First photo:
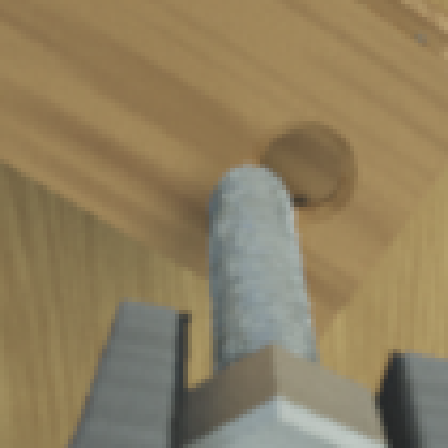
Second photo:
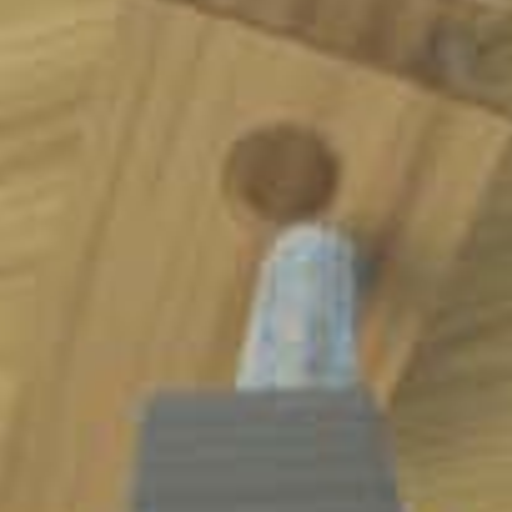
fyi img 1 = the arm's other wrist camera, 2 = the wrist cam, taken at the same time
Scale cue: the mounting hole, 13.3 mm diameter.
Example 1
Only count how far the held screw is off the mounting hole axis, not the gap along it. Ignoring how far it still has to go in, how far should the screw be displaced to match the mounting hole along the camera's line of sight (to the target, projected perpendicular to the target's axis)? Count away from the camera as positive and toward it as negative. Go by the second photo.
-7 mm

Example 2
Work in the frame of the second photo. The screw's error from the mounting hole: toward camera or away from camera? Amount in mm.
Away from camera, 7 mm.
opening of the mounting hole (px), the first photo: (302, 173)
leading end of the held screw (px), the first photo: (249, 203)
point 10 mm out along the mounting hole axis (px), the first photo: (303, 194)
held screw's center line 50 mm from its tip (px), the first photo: (265, 365)
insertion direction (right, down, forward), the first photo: [-0.03, -0.46, 0.89]
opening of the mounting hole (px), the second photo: (287, 184)
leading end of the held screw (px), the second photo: (312, 267)
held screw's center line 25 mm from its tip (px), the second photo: (297, 365)
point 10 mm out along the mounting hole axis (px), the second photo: (280, 218)
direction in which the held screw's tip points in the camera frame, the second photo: [0.06, -0.57, 0.82]
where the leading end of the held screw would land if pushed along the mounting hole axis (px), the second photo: (316, 236)
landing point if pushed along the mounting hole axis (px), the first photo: (250, 184)

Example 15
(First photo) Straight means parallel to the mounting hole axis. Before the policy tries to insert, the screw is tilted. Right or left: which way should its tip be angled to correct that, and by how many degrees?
Right, 3 degrees

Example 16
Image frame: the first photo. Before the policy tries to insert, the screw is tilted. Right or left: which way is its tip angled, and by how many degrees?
Left, 3 degrees
